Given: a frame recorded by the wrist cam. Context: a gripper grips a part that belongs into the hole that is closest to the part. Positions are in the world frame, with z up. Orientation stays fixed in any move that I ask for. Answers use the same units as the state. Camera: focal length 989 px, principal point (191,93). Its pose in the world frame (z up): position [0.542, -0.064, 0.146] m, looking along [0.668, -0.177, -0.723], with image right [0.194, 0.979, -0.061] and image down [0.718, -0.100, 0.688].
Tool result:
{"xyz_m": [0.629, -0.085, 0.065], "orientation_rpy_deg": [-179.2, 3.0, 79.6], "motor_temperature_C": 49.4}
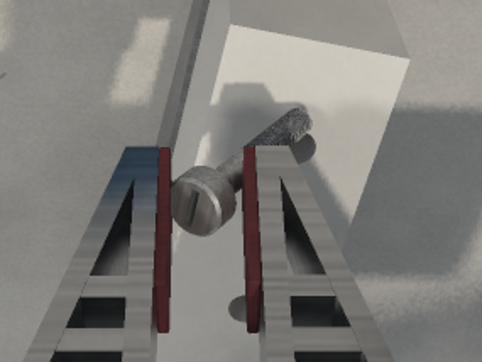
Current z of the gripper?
0.065 m

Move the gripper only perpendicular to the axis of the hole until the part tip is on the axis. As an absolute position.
[0.634, -0.086, 0.066]
